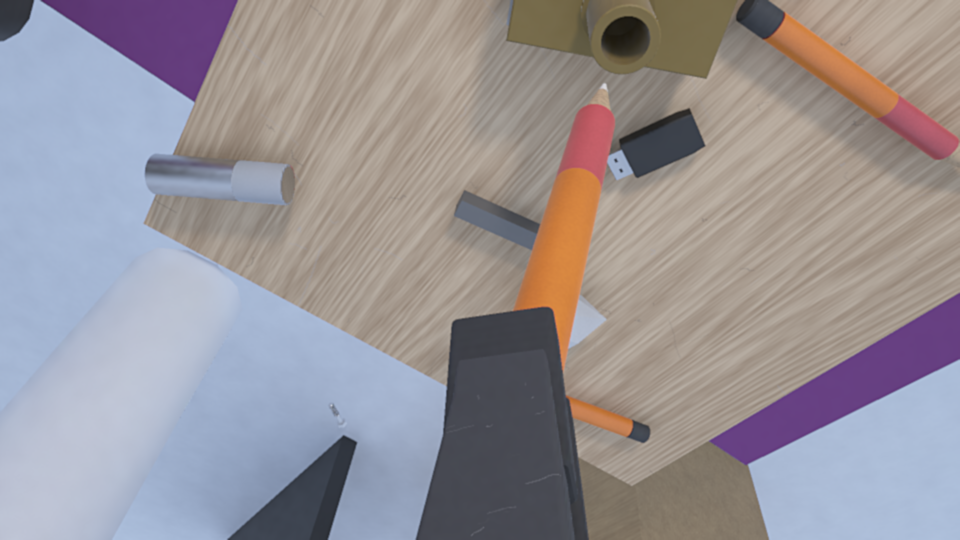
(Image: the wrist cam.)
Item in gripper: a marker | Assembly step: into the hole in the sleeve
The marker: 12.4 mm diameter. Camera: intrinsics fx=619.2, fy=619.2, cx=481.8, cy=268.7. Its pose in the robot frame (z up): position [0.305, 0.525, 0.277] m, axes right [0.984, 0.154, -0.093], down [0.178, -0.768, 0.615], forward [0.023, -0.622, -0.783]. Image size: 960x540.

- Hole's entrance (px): (625,41)
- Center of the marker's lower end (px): (604,85)
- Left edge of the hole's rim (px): (601,48)
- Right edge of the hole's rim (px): (650,33)
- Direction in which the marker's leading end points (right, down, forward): [0.25, -0.62, 0.74]
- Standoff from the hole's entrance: 3.8 mm
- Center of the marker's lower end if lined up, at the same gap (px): (626,44)
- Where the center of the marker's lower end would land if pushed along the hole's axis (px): (603,81)
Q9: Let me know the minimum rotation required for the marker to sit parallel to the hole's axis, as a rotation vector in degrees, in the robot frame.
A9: [-3, 9, 0]
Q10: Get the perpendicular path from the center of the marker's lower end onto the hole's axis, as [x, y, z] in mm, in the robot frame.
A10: [3.2, 14.4, 0.0]
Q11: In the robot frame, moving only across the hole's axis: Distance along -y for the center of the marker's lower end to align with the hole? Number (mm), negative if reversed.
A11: -14.4
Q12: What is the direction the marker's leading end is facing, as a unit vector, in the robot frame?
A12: [0.16, 0.06, -0.99]
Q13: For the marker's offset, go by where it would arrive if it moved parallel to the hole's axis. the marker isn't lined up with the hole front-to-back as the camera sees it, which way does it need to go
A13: forward, toward the camera
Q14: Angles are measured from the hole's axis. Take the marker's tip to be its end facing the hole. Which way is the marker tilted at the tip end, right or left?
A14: Right
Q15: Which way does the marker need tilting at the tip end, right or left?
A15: Left
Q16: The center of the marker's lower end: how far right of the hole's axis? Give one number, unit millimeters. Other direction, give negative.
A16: -9.5
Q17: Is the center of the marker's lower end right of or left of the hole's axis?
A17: Left
